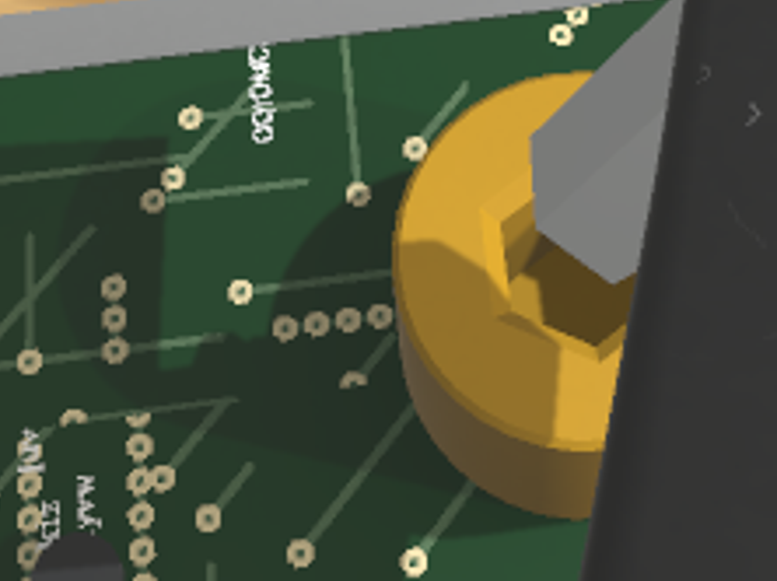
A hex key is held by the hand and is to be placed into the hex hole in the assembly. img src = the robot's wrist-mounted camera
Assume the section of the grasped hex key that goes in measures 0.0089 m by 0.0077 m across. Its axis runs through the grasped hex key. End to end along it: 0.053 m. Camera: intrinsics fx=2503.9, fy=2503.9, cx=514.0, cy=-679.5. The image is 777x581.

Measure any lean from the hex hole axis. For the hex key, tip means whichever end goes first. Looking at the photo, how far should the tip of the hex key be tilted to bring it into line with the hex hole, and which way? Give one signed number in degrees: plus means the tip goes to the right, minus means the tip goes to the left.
24.9°
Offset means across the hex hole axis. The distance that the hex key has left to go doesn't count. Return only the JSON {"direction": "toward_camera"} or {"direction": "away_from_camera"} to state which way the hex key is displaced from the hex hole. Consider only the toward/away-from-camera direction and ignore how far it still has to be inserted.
{"direction": "toward_camera"}
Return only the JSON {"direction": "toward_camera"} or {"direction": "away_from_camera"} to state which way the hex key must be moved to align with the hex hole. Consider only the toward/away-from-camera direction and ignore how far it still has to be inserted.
{"direction": "away_from_camera"}
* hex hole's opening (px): (582,249)
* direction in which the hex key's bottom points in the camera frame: [-0.42, 0.63, 0.65]
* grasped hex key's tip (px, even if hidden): (599,196)
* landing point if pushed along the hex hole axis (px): (592,324)
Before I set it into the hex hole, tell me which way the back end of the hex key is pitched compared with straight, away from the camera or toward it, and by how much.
Away from the camera by 4.3°
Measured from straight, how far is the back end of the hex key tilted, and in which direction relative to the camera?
4.3°, away from the camera
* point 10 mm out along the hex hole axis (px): (586,173)
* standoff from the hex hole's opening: 16.7 mm
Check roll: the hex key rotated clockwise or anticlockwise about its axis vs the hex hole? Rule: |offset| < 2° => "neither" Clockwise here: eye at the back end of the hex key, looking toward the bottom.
clockwise
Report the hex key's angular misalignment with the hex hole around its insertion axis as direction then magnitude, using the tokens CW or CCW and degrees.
CW 4.2
